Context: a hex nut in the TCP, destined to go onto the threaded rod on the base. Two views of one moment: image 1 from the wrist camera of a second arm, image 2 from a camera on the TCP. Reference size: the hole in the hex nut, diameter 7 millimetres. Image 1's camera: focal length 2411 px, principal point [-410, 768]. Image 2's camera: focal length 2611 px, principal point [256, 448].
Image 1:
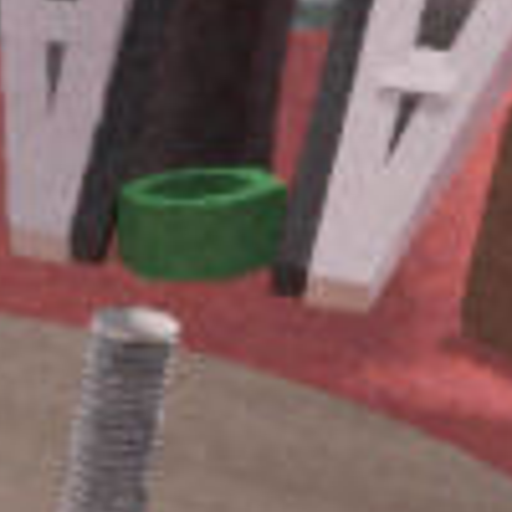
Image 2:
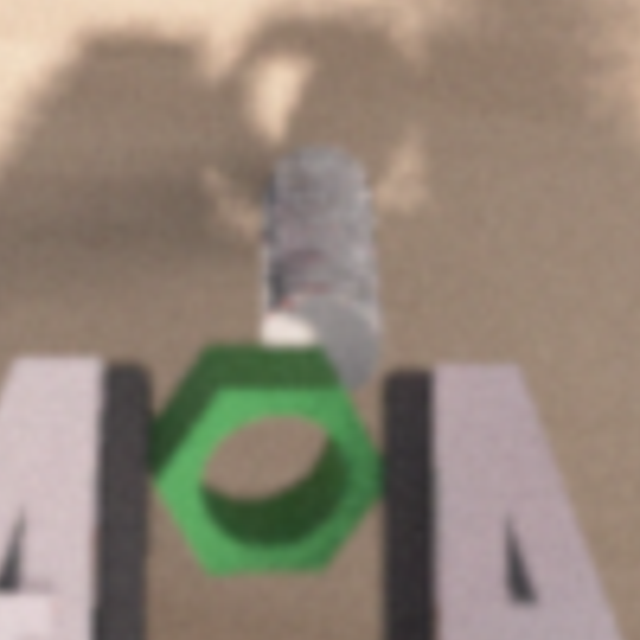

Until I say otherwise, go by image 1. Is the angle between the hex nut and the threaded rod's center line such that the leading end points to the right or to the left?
Right
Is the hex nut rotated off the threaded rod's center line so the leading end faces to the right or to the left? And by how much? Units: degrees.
Right, 11°
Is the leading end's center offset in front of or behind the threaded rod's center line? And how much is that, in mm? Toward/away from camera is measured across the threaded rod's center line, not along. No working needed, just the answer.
Behind, 2.3 mm
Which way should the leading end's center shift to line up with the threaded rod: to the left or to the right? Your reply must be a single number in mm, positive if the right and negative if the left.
-3.5
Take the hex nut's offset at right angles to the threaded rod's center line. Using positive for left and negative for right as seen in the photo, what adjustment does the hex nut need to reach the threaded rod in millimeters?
+3.5 mm
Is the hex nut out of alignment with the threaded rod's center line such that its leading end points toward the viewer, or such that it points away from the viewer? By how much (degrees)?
Toward, 2°
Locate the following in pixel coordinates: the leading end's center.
[200, 263]
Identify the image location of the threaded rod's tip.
[135, 321]
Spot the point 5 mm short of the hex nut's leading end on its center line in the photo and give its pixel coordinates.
[199, 187]
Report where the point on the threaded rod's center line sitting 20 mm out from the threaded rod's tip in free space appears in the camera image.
[189, 12]
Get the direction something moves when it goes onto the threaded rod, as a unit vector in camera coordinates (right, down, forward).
[-0.06, 0.87, 0.49]
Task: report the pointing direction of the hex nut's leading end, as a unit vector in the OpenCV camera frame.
[0.12, 0.90, 0.42]
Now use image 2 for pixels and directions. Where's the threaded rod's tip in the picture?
[322, 348]
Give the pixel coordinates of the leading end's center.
[254, 431]
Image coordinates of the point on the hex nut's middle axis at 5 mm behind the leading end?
[274, 482]
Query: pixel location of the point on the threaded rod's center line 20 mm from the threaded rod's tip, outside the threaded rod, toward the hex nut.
[329, 555]
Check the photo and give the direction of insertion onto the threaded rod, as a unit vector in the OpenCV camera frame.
[0.01, -0.46, 0.89]
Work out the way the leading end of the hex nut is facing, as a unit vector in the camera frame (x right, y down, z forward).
[-0.18, -0.47, 0.87]
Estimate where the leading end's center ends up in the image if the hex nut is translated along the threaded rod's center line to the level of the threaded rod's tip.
[255, 396]
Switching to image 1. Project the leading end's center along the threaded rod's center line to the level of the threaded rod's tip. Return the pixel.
[189, 317]
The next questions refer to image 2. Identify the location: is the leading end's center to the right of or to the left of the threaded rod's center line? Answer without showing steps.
Left
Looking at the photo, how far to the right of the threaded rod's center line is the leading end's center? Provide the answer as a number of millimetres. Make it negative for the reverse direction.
-3.3
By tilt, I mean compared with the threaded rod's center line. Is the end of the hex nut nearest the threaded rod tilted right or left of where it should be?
left
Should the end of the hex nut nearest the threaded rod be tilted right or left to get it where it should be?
right
